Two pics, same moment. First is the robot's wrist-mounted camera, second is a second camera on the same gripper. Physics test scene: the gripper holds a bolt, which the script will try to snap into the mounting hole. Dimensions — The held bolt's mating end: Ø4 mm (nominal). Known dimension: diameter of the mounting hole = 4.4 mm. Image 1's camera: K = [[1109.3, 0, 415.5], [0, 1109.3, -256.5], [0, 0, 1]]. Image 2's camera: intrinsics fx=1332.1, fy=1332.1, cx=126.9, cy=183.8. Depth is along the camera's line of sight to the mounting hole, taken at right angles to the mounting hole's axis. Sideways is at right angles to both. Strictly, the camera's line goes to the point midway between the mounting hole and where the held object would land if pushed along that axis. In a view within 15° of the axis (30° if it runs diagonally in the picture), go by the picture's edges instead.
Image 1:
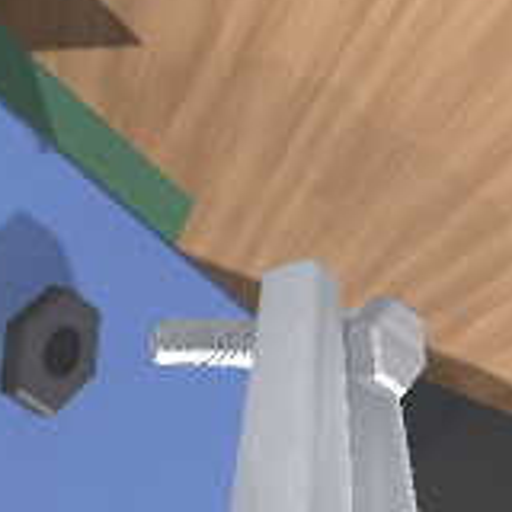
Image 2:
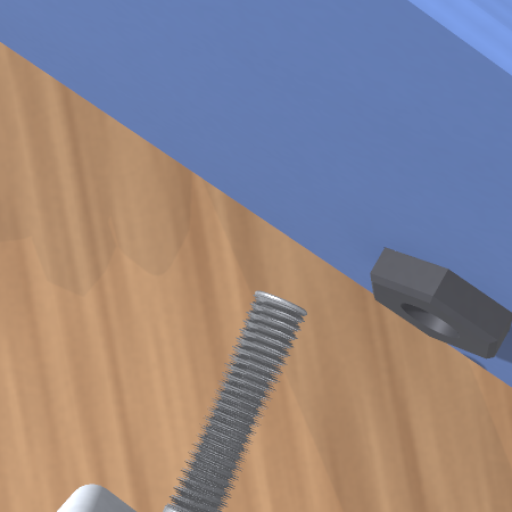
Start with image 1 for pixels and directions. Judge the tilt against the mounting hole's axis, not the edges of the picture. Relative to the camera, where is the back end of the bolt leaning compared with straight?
Toward the camera

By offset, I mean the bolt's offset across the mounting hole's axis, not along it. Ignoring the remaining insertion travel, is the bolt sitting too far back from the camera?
Yes.

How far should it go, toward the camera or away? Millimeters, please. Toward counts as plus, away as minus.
+9.1 mm

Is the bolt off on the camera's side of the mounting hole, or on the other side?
the other side

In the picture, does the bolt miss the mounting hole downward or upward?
It misses upward in the picture.

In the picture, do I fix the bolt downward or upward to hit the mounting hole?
Fix it downward in the picture.

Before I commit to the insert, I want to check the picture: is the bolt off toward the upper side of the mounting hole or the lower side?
It's off toward the upper side in the picture.

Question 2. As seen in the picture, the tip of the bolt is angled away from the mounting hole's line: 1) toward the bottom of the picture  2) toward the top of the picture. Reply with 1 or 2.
1

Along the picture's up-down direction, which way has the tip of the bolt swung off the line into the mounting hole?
Downward

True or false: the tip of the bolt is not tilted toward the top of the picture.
True
